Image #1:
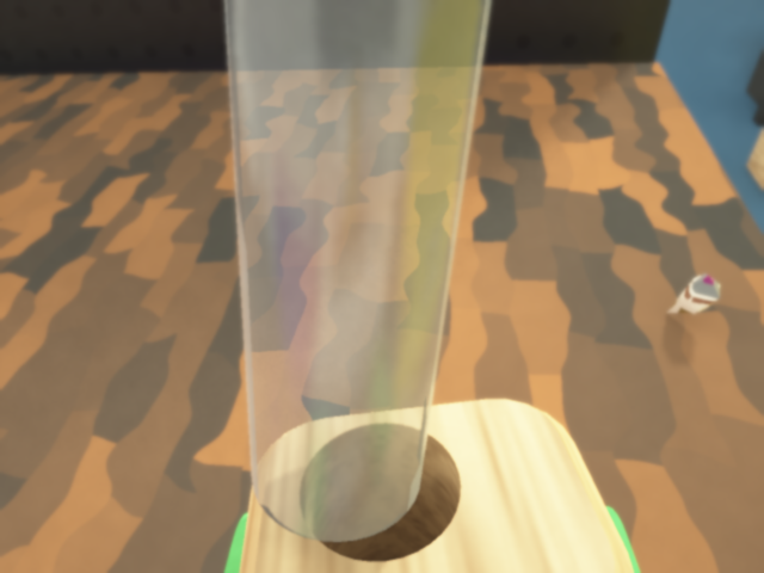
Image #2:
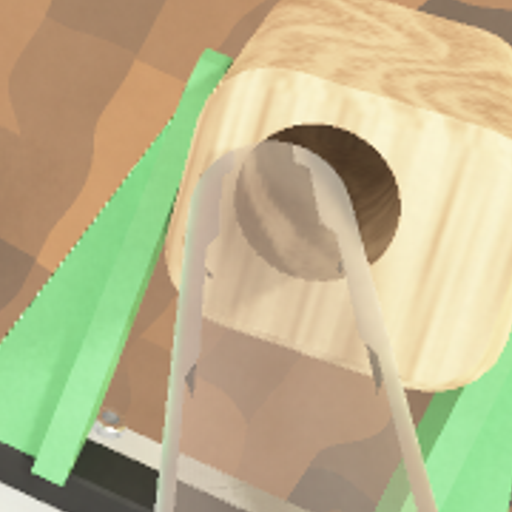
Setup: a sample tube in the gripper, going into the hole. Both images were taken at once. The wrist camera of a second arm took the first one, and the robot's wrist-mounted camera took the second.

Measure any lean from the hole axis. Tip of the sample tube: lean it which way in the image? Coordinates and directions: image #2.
Right
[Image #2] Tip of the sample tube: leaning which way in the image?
Left
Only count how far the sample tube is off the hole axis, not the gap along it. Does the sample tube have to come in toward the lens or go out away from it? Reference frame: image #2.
in
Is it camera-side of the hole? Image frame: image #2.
No.
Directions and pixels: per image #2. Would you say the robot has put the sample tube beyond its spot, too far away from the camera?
Yes
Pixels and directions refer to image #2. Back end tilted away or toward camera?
toward
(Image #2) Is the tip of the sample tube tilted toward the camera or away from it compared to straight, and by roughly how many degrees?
Away from the camera, 4.9°
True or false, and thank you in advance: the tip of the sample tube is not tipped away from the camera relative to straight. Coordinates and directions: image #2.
False
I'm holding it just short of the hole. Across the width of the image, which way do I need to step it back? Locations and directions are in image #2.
To the right.
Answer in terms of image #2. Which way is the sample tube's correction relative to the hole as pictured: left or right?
Right
